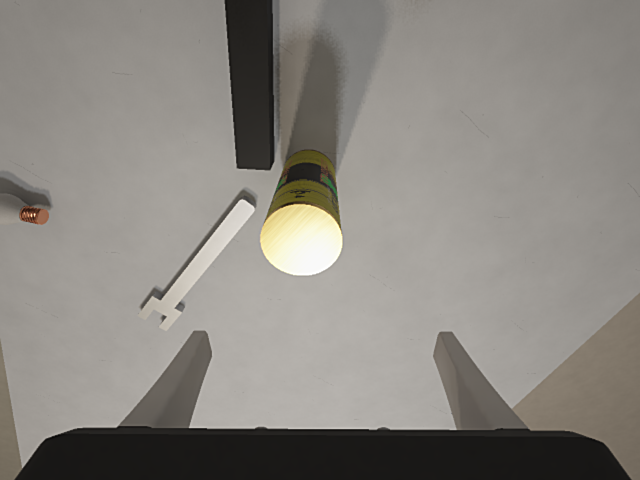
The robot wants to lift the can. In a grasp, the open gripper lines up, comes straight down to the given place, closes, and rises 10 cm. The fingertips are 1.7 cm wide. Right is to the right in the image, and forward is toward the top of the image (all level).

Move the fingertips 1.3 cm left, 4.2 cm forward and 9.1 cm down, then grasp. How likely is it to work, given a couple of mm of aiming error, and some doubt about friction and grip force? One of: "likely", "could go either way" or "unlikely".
unlikely

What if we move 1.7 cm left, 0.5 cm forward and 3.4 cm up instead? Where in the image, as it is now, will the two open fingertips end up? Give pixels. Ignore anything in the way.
(130, 405) and (418, 407)

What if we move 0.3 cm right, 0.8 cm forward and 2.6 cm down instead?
(228, 293) and (428, 294)

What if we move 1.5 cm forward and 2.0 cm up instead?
(187, 354) and (458, 355)

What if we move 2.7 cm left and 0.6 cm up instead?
(145, 353) and (379, 354)

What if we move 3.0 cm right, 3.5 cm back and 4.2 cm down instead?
(287, 331) and (453, 332)

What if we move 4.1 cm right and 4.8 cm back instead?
(302, 407) and (497, 408)

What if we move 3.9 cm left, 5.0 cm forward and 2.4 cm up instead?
(39, 288) and (364, 289)
